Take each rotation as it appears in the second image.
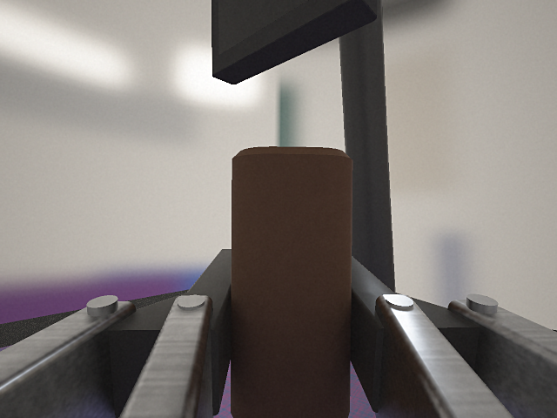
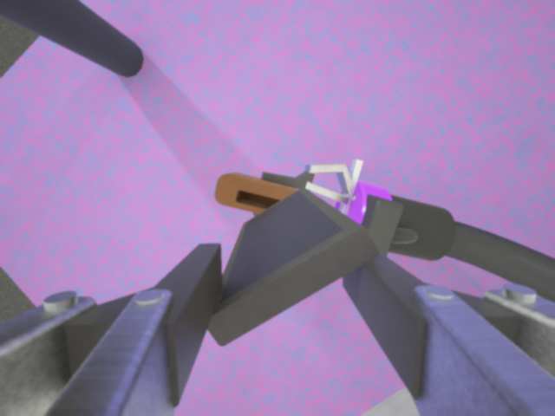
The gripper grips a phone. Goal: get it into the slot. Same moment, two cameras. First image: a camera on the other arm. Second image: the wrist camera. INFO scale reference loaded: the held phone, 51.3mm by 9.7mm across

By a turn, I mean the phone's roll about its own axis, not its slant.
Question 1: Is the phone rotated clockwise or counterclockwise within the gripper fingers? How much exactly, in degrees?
counterclockwise, 31 deg

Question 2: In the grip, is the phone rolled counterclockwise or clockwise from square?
counterclockwise
